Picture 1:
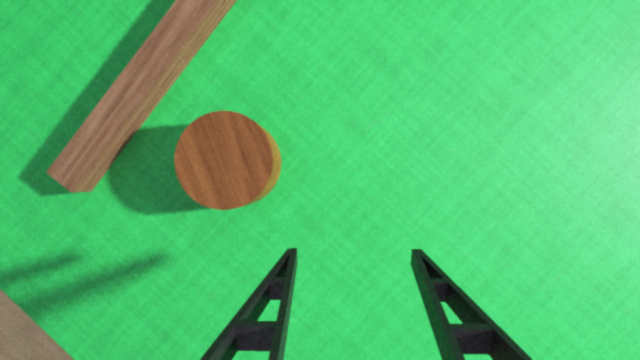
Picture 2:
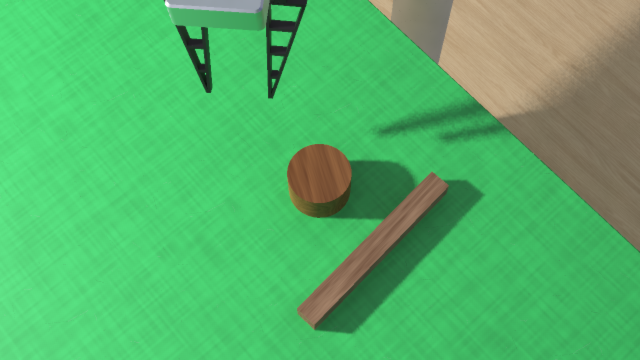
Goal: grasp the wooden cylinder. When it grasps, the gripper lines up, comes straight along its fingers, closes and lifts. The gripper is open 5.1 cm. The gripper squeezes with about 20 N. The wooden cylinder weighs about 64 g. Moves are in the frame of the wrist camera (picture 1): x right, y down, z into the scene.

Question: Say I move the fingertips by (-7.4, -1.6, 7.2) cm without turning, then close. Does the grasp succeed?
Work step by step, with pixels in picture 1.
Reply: Open fingertips: (187, 208) and (267, 209)
Their height above the table: 2.4 cm
Way in: clear.
The fingers overlap it by 0.9 cm from their tips.
They only catch its edge, so the first finger pushes it aside.
Answer: No.

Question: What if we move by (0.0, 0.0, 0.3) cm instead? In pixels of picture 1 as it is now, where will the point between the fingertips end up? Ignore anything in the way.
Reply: (353, 255)

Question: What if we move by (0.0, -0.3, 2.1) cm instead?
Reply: (350, 241)

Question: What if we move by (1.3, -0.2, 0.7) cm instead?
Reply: (381, 248)

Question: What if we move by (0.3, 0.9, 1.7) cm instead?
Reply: (356, 268)

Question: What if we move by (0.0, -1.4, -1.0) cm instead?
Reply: (355, 228)

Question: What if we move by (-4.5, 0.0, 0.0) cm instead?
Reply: (254, 256)

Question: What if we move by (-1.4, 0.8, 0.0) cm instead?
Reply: (323, 273)

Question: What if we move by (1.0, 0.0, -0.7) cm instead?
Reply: (379, 259)
